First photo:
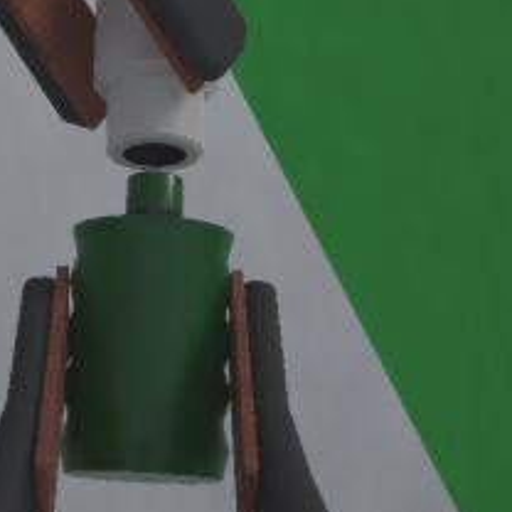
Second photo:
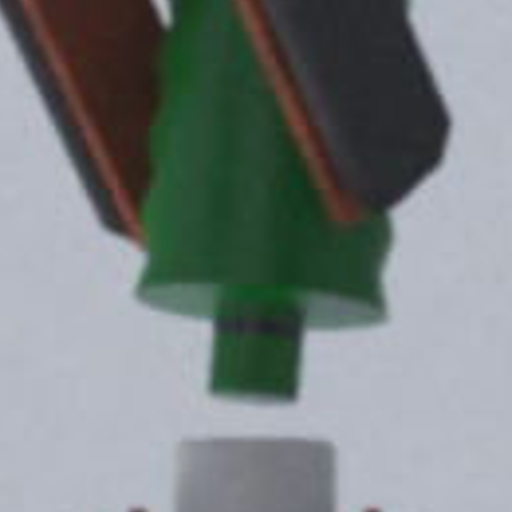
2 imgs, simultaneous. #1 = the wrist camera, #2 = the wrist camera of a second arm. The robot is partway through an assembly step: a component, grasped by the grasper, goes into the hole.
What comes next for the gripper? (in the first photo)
Swing the component's rear end 5.7 degrees to the near side, pivoting on its tip. Then slide it straight in.

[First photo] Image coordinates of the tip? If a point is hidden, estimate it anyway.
(155,178)

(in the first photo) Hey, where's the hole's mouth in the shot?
(154,155)

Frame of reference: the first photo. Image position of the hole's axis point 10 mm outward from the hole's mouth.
(152,249)

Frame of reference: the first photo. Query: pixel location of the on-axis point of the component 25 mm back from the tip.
(144,433)

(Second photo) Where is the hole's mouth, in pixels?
(255,441)

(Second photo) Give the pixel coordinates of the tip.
(252,399)

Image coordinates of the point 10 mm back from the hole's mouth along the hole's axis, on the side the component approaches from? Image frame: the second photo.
(255,280)

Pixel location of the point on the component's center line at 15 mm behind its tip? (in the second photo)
(273,165)

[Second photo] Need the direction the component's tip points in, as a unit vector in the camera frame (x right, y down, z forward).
[-0.09, 0.96, -0.25]

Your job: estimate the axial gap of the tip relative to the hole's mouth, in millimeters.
3 mm

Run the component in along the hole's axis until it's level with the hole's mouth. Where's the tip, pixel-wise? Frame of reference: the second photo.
(252,441)

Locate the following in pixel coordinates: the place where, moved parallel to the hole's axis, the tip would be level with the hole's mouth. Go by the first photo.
(155,154)
